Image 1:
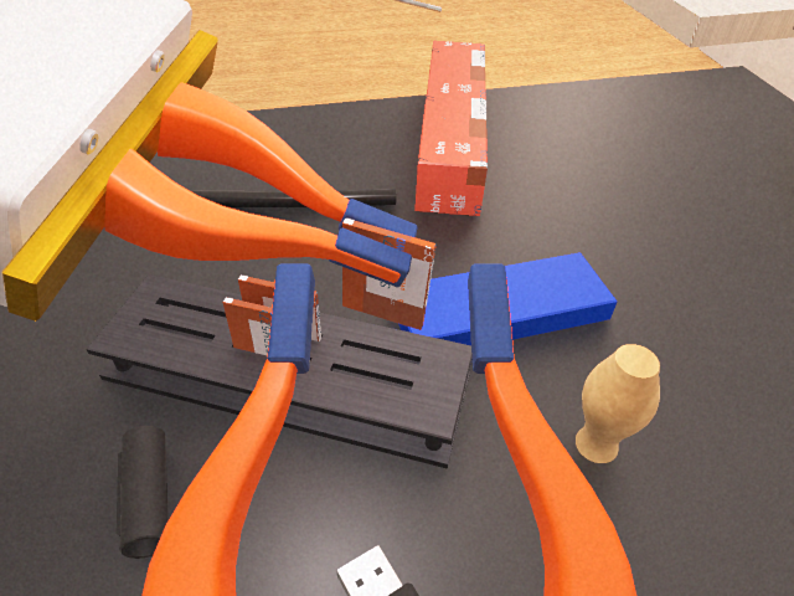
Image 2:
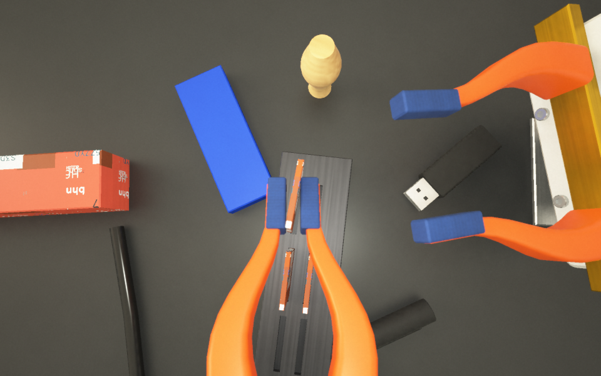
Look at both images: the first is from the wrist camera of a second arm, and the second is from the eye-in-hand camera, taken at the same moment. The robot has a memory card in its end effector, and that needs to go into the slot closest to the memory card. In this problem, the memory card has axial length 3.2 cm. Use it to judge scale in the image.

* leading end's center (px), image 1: (382, 315)
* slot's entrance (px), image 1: (380, 351)
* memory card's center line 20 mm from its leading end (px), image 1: (386, 266)
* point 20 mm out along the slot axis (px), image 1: (381, 306)
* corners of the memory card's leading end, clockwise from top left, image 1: (344, 301), (423, 325), (421, 331), (342, 306)
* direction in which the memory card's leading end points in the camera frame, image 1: [-0.07, 0.66, 0.74]
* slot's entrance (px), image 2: (296, 208)
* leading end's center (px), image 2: (294, 205)
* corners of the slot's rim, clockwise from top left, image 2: (296, 182), (302, 183), (296, 234), (290, 233)
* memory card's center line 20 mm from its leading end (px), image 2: (294, 198)
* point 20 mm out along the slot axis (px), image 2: (294, 204)
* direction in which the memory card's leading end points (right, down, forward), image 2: [0.00, 0.15, 0.99]
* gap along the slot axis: 16.0 mm
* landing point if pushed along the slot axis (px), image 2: (296, 207)
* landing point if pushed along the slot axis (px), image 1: (381, 352)
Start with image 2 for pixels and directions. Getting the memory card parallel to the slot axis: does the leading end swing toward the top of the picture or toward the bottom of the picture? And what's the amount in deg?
3° up
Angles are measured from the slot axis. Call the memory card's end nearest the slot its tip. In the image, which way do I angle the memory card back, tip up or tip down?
Tip up
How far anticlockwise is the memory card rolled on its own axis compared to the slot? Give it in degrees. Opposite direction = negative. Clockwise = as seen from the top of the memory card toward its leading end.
-4
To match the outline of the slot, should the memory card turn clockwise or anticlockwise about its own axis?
anticlockwise
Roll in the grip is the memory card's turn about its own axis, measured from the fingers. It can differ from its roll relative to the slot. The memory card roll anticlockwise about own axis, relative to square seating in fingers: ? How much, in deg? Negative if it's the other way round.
-11
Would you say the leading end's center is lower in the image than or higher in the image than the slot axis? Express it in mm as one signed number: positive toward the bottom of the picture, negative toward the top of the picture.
-0.3
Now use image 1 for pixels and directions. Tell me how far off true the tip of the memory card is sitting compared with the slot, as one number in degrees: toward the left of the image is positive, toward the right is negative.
2°
